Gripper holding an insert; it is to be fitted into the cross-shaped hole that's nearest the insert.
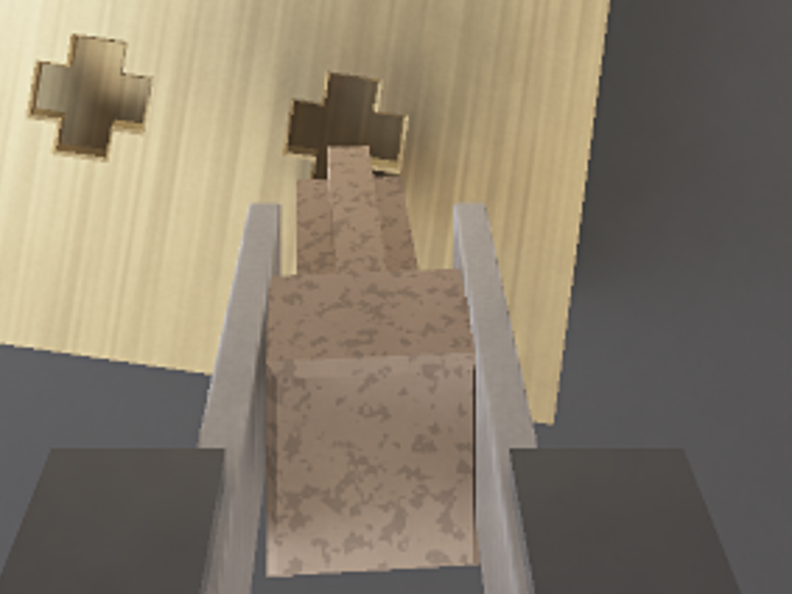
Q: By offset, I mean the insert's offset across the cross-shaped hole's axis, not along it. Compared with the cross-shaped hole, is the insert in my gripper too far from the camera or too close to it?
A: It's too far from the camera.

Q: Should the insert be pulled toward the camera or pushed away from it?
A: pulled

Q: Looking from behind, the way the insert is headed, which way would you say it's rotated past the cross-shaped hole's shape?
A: Counterclockwise.

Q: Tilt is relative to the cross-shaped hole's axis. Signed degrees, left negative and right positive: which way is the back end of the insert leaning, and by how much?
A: +3°

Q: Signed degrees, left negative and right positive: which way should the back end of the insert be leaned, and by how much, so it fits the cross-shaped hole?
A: -3°

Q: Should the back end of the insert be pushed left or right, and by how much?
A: Left, 3°

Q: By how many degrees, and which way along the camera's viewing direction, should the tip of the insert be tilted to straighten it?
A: 5° away from the camera
